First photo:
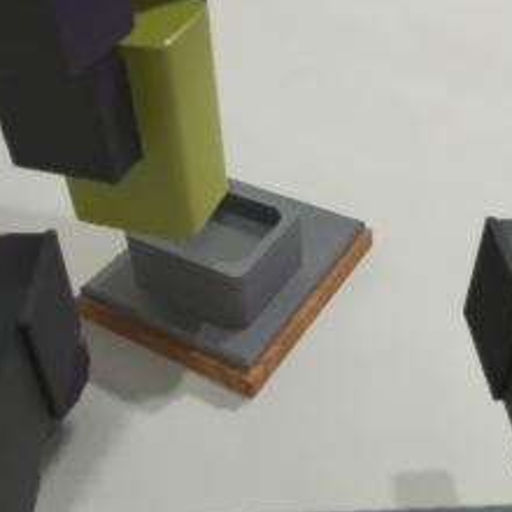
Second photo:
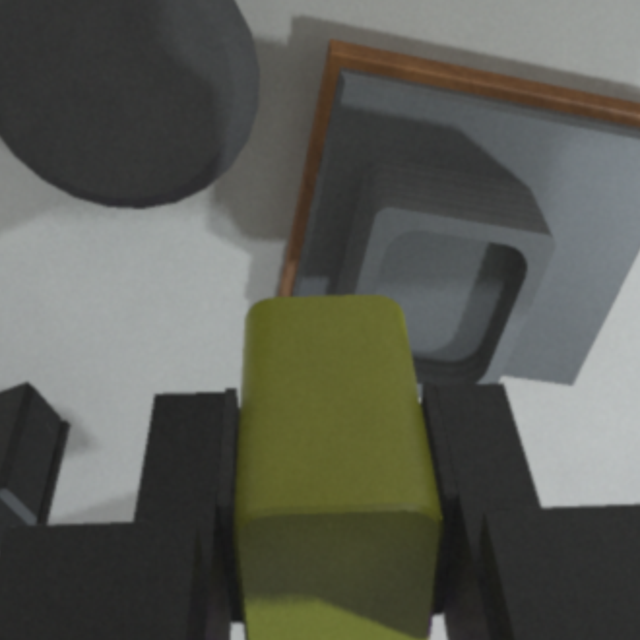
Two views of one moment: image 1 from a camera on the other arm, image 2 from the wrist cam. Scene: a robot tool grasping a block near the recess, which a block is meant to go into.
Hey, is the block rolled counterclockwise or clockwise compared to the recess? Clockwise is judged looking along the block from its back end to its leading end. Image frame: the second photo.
Counterclockwise

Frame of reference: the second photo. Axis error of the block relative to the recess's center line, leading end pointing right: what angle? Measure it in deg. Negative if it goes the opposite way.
0

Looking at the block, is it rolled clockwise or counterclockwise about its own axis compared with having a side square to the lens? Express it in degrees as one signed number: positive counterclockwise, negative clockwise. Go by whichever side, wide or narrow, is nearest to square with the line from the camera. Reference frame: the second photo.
-2

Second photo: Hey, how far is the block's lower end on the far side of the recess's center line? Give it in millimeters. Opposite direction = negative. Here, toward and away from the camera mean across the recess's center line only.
-6.6

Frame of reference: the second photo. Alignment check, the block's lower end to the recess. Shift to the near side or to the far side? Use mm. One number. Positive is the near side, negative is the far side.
-6.6

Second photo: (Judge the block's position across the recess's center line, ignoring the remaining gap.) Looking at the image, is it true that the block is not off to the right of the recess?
Yes

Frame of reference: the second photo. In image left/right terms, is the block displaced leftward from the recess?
Yes
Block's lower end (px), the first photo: [153, 201]
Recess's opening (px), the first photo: [213, 220]
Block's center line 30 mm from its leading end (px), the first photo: [128, 76]
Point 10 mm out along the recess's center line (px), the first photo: [209, 189]
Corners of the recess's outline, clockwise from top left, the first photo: [136, 229], [194, 180], [289, 212], [235, 268]
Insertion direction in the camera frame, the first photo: [0.04, 0.76, 0.65]
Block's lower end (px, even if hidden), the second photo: [325, 374]
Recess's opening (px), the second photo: [438, 315]
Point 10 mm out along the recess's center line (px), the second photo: [446, 349]
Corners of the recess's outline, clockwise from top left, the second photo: [391, 225], [536, 249], [478, 392], [349, 374]
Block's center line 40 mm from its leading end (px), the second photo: [337, 580]
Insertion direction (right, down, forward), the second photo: [-0.05, -0.66, 0.75]
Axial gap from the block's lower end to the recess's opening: 20.1 mm
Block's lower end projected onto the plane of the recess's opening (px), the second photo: [320, 302]
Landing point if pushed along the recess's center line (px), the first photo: [166, 269]
